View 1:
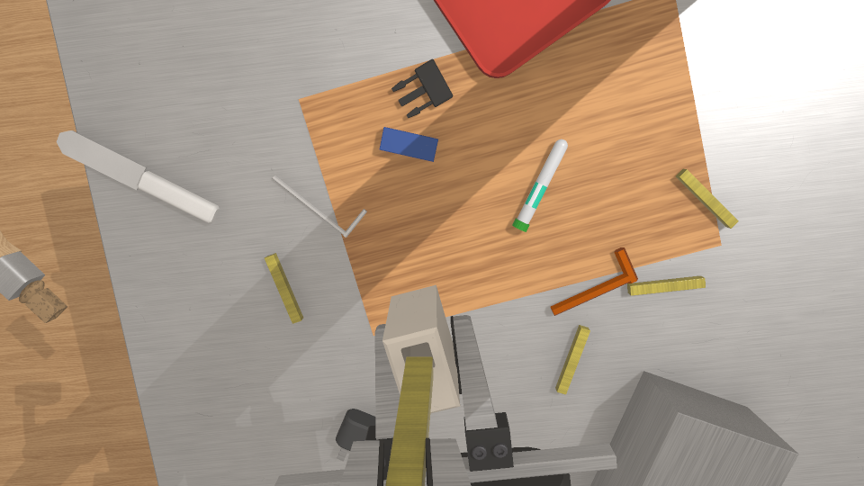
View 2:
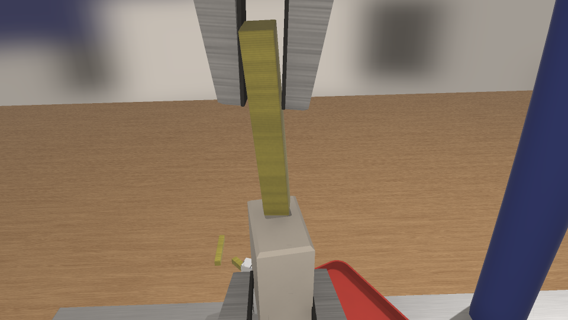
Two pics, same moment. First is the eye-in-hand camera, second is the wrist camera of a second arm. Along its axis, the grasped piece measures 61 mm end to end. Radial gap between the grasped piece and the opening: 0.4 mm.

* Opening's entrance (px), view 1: [418, 357]
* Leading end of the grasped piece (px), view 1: [419, 367]
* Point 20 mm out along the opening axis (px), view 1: [416, 390]
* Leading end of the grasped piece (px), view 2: [277, 206]
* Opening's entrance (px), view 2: [276, 209]
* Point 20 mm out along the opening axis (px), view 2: [275, 159]
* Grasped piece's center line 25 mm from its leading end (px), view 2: [271, 147]
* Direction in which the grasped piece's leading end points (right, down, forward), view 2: [0.07, 0.80, 0.60]
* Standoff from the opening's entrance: 2.7 mm
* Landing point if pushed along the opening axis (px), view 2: [277, 213]
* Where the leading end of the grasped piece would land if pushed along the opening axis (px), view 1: [420, 363]
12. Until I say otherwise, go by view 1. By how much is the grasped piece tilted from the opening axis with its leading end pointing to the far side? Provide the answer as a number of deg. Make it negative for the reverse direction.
-8
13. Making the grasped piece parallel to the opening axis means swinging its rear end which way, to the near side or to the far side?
Near side
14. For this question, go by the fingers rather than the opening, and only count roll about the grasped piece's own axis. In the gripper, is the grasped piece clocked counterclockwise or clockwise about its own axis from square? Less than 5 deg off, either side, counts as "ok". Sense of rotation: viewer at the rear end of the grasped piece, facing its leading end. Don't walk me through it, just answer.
ok
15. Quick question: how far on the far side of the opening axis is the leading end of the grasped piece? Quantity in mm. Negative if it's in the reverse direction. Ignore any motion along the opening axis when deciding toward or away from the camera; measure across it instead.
2.0
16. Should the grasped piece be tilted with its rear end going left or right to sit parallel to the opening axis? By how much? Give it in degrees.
Right, 2 deg
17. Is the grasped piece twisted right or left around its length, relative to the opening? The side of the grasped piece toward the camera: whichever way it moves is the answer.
Right
